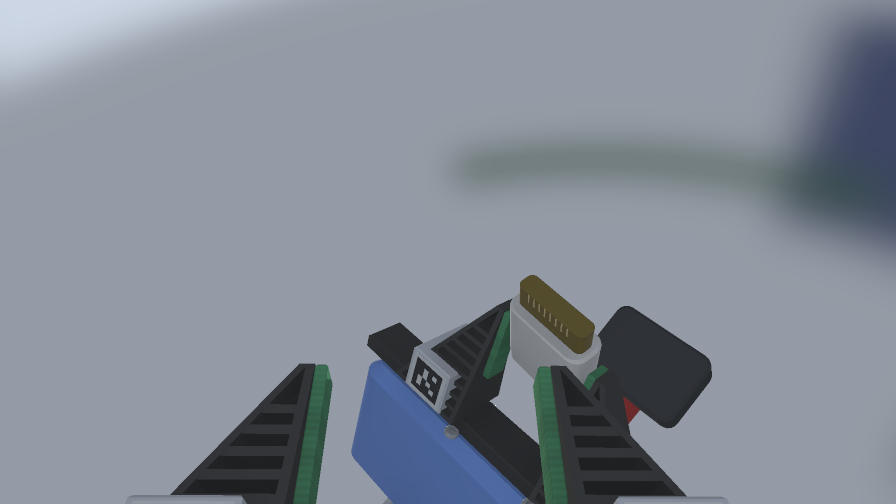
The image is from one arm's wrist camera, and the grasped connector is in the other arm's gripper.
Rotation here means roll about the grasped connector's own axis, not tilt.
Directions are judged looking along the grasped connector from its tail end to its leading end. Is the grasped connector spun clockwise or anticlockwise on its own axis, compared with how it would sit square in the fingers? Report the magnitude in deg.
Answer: 6 deg anticlockwise
